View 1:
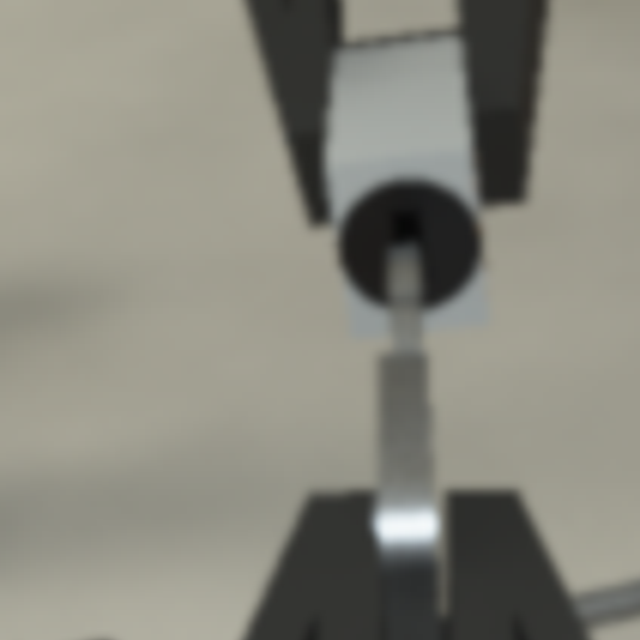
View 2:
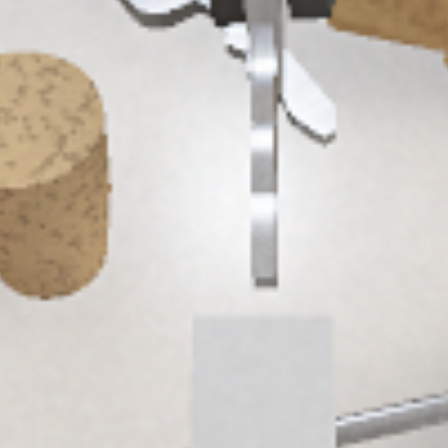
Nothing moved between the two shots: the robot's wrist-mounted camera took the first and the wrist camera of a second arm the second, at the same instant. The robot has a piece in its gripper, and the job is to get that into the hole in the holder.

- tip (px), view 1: (404,256)
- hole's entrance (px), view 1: (409,246)
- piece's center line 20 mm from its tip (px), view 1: (408,388)
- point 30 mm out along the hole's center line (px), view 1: (411,416)
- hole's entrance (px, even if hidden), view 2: (262,359)
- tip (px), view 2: (264,283)
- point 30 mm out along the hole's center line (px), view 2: (262,88)
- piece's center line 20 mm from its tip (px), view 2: (264,113)
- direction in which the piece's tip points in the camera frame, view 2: [0.00, 0.88, -0.47]
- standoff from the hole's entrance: 6.7 mm
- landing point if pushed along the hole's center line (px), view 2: (264,348)
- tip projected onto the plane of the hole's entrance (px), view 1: (404,224)
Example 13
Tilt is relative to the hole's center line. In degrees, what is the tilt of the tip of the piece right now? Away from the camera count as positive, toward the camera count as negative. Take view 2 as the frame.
-4°
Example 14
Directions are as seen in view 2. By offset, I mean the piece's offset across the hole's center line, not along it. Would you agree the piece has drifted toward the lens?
Yes
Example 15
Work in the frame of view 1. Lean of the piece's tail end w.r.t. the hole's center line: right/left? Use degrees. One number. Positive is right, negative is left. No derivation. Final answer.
1
